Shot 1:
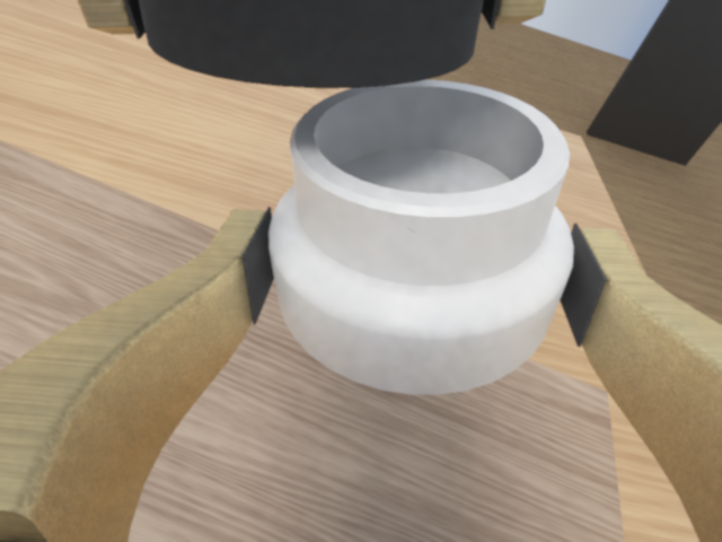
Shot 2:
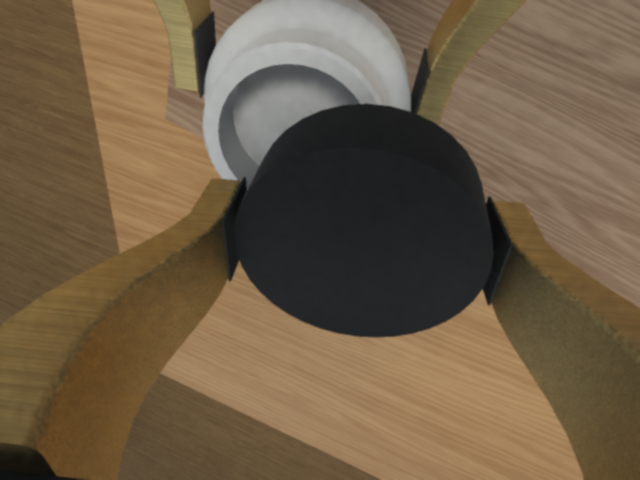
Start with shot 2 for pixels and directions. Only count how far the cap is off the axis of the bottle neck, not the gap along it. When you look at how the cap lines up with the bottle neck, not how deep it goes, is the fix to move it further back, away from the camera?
No
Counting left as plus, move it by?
22.5 mm
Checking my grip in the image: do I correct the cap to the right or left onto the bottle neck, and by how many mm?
Left, 22.5 mm
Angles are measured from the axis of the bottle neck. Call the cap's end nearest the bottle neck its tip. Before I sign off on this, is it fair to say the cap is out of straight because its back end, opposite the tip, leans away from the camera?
Yes
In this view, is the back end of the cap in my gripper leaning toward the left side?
Yes
